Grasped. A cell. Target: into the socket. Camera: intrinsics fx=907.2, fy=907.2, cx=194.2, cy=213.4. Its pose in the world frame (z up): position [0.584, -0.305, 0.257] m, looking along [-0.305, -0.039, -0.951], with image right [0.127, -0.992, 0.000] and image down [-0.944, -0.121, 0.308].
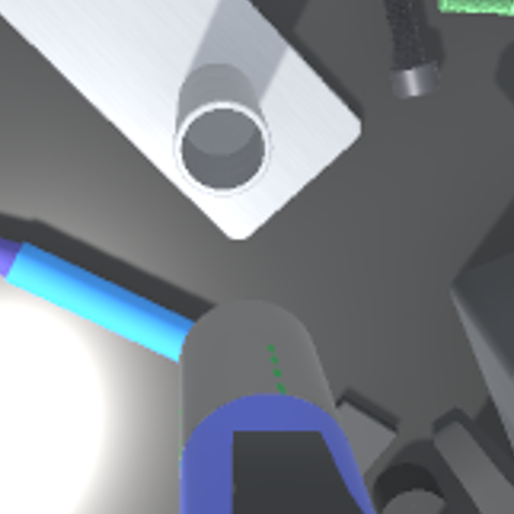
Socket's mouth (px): [223, 149]
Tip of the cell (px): [246, 362]
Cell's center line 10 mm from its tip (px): [253, 397]
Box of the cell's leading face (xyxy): [179, 299, 314, 424]
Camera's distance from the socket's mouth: 20.3 cm
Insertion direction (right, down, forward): [0.00, -0.31, 0.95]
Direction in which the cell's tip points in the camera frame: [-0.02, -0.26, 0.96]
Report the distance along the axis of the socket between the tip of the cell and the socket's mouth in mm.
Unclear when looking along the axis: probably 83 to 104 mm. A side view would help.
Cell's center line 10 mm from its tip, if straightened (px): [251, 400]
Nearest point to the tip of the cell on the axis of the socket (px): [242, 310]
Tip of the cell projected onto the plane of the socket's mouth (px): [225, 182]
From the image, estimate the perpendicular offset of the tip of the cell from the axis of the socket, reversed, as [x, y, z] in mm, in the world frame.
[7.5, 1.6, 0.0]
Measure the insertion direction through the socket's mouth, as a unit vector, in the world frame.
[0.00, 0.00, -1.00]
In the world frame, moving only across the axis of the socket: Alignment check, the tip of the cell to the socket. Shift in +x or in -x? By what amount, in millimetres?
7.5 mm +x
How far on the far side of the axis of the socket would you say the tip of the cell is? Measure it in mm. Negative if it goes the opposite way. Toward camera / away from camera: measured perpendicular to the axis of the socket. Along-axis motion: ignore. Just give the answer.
7.6
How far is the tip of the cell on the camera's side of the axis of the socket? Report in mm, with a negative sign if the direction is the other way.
-7.6
